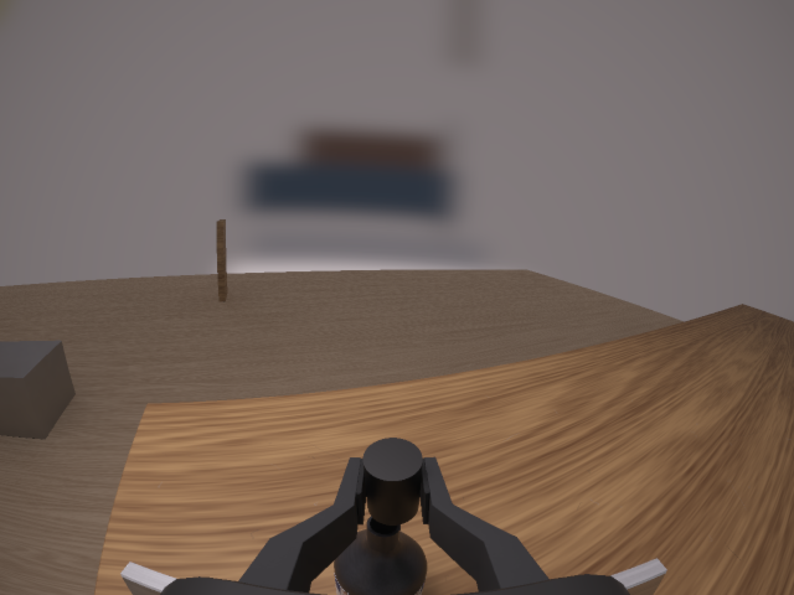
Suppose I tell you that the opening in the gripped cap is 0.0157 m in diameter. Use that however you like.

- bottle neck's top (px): (383, 523)
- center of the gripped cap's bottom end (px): (393, 504)
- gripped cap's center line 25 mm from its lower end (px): (392, 466)
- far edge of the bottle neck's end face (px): (385, 511)
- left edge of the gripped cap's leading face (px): (367, 503)
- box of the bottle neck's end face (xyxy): [366, 511, 400, 536]
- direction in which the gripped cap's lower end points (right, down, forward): [0.00, 0.92, 0.39]
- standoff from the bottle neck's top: 10.9 mm
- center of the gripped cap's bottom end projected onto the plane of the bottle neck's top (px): (391, 521)
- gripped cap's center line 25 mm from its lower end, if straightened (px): (397, 459)

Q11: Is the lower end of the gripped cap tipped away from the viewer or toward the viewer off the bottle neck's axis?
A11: away

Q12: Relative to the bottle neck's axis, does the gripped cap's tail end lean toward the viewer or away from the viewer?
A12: toward

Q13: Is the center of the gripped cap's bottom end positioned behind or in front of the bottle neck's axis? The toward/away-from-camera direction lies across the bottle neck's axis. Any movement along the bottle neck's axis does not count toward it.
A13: behind

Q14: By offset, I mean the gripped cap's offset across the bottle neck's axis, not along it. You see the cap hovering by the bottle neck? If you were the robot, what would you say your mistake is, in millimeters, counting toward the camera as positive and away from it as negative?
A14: -1.8 mm

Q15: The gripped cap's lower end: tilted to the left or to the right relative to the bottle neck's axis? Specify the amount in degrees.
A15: right, 3°

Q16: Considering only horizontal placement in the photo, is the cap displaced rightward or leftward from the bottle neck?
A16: It's displaced rightward.

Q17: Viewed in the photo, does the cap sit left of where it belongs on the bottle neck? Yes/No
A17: No
